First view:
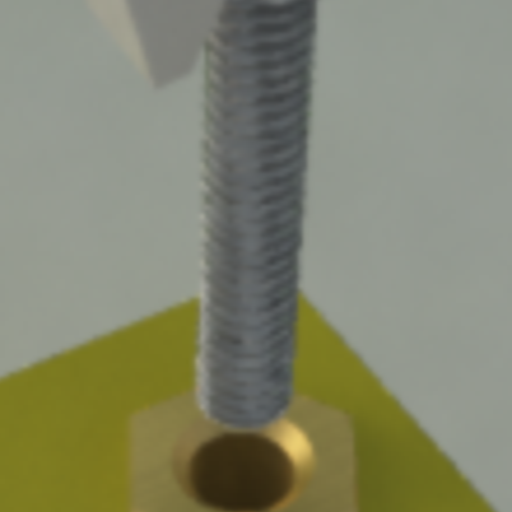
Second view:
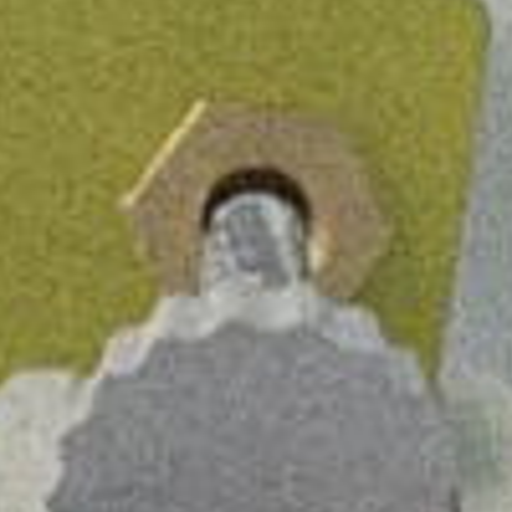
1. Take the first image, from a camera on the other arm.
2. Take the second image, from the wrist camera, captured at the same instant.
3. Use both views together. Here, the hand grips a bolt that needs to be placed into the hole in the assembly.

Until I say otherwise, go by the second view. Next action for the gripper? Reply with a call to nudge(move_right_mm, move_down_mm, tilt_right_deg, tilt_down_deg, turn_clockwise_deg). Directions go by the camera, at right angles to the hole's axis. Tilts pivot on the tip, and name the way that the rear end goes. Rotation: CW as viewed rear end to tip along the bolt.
nudge(0.0, 0.2, 0, 0, 0)
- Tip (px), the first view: (244, 398)
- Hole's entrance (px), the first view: (242, 461)
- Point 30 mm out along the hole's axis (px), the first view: (255, 197)
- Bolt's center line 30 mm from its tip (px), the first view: (256, 119)
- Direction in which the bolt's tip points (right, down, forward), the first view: [0.00, 0.70, 0.71]
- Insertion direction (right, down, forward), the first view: [0.00, 0.70, 0.71]
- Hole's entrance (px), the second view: (257, 224)
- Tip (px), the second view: (257, 243)
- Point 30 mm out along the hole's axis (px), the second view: (257, 327)
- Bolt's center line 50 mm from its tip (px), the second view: (255, 478)
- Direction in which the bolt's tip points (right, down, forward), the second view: [0.00, -0.29, 0.96]
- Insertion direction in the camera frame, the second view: [0.00, -0.29, 0.96]
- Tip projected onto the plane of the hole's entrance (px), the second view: (257, 222)
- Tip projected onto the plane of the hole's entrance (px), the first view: (241, 459)
